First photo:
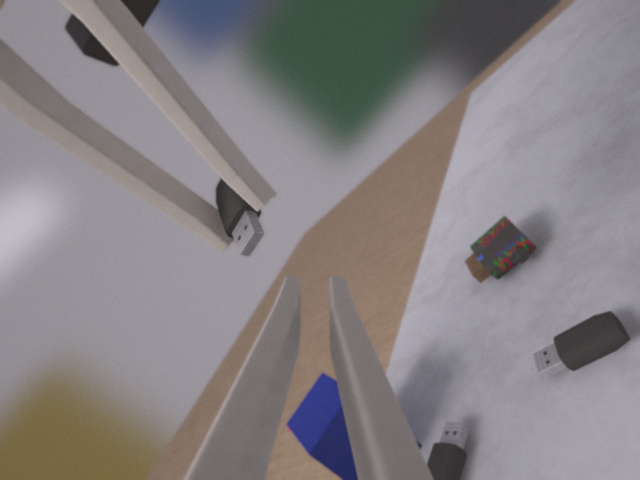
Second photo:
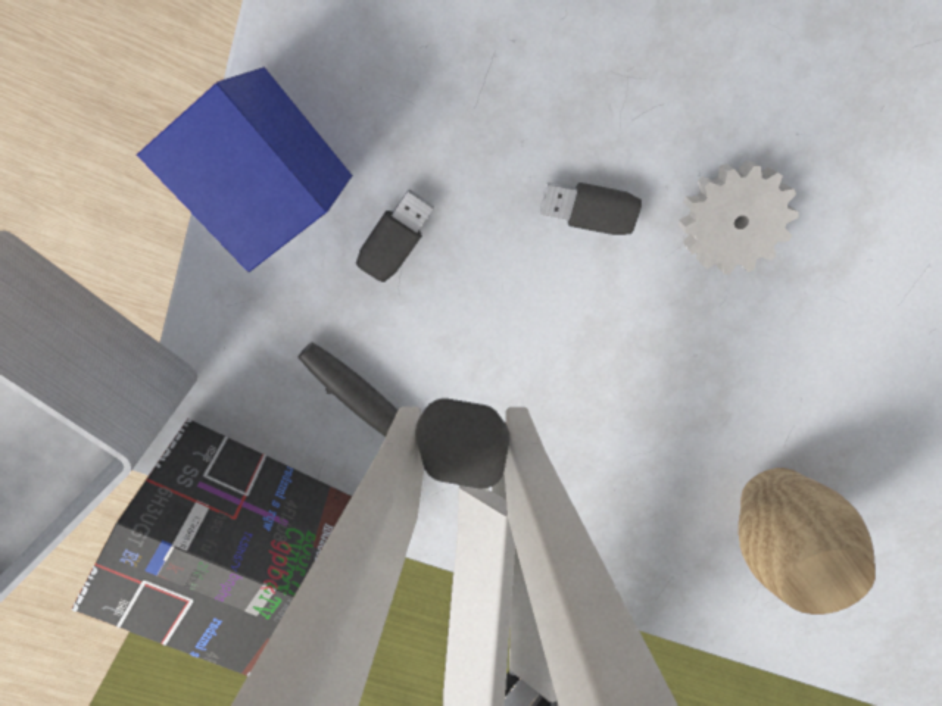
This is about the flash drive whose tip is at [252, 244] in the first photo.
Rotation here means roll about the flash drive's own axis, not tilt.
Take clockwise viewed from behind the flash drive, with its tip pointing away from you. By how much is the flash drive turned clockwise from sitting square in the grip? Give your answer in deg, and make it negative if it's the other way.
10
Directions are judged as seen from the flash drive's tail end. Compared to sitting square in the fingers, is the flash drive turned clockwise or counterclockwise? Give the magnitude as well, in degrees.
clockwise, 10°
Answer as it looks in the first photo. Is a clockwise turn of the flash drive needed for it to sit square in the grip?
yes
